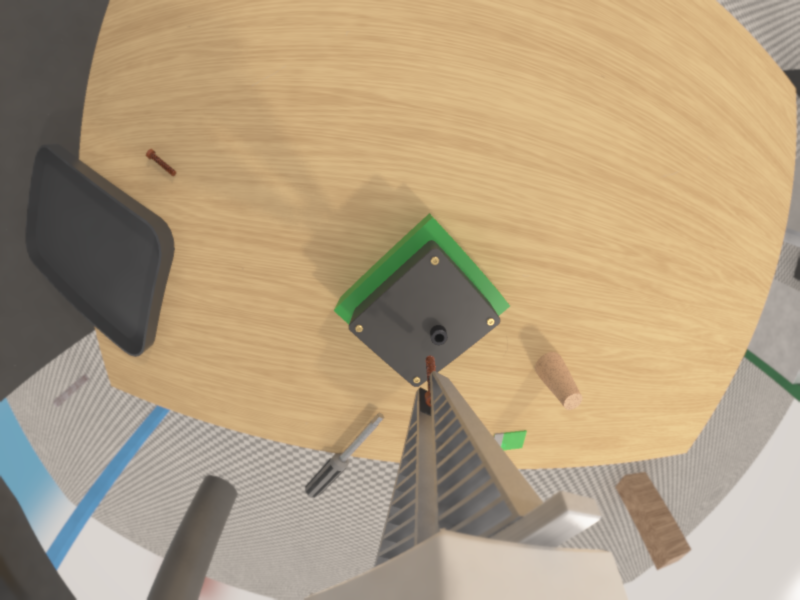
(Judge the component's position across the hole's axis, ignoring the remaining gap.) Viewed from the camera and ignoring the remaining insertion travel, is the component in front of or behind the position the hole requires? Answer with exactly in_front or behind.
behind
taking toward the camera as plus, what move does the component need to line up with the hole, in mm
+7.4 mm
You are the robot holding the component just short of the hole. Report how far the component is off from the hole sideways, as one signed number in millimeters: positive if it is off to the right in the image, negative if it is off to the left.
-6.9 mm
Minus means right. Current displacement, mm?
6.9 mm
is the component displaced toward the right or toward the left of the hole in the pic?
toward the left
